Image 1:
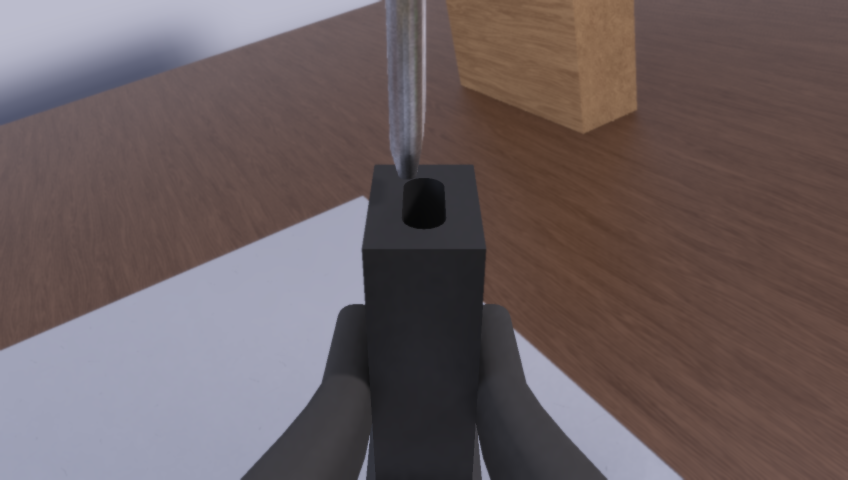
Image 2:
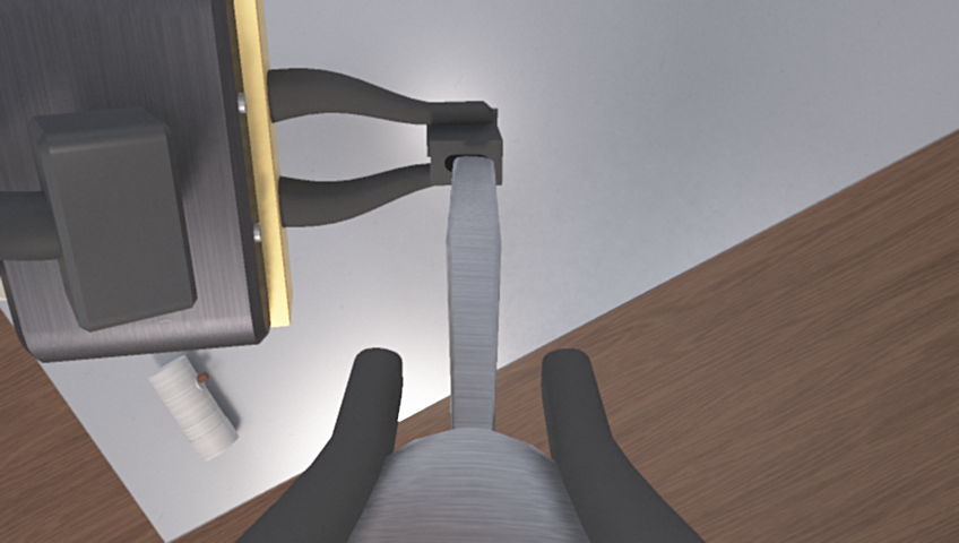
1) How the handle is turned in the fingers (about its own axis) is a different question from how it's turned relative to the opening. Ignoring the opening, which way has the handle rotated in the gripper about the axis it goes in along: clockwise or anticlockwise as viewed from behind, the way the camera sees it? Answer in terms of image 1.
clockwise
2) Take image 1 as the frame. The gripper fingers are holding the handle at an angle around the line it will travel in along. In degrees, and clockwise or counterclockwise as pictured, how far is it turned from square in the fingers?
3 degrees, clockwise
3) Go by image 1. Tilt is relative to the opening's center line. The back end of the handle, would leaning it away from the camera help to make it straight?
Yes
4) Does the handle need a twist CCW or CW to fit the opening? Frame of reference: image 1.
It needs a 3° twist CCW.
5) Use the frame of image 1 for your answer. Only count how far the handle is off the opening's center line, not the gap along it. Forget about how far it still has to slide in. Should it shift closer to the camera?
Yes
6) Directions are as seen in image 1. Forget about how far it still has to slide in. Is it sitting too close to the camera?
No
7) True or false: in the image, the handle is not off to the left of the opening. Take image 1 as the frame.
False
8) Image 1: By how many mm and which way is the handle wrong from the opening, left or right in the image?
1.7 mm left
